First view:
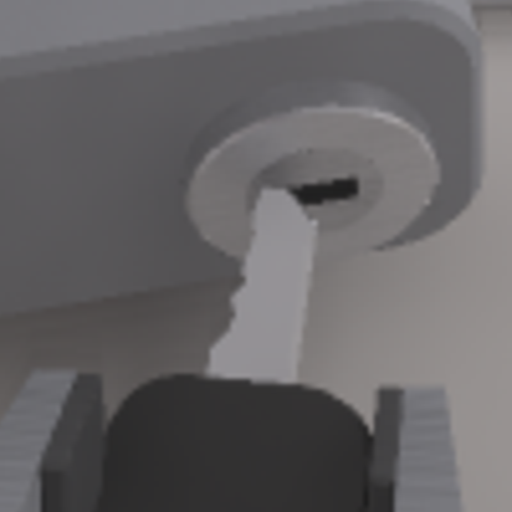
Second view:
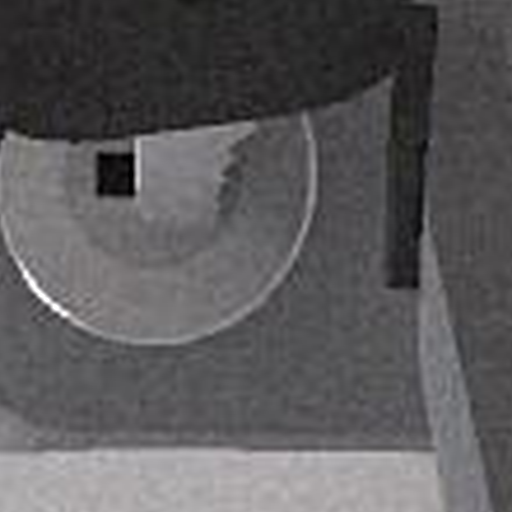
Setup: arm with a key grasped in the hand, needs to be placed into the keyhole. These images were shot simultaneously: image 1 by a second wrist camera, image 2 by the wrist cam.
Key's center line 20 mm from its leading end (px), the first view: [249, 392]
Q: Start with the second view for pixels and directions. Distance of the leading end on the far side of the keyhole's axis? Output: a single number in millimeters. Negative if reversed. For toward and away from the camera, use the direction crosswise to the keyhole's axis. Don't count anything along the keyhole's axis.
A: -4
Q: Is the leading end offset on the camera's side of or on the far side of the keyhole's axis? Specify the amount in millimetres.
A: 4 mm to the camera's side
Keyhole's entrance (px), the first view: [314, 193]
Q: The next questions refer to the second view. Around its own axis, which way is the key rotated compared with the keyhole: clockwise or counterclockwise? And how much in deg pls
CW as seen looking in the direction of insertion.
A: 12 degrees counterclockwise
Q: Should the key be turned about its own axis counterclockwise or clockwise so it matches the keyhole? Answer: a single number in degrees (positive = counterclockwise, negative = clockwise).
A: -12
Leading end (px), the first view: [278, 192]
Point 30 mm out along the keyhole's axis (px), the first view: [368, 449]
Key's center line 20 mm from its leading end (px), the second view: [195, 98]
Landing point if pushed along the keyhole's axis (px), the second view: [197, 207]
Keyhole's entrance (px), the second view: [152, 174]
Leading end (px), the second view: [192, 208]
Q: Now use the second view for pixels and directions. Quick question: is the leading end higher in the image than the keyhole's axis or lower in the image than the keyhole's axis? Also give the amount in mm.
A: 3 mm lower
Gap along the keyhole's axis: 1 mm
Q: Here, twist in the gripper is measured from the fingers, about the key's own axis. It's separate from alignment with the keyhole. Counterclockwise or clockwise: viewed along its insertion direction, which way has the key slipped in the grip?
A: It has slipped counterclockwise in the grip.
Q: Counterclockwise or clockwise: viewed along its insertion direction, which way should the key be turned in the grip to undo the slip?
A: It should be turned clockwise in the grip.
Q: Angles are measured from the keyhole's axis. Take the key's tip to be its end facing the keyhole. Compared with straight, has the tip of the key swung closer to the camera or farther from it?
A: farther
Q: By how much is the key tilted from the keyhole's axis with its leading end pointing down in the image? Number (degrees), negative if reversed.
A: 22
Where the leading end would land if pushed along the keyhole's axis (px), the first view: [277, 184]
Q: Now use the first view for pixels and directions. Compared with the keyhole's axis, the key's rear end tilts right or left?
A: Left
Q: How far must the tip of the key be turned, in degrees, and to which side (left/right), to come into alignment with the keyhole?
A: 19 degrees, left
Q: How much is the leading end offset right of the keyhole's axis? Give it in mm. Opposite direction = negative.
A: -3
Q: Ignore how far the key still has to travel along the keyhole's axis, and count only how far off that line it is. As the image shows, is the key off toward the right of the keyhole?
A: No
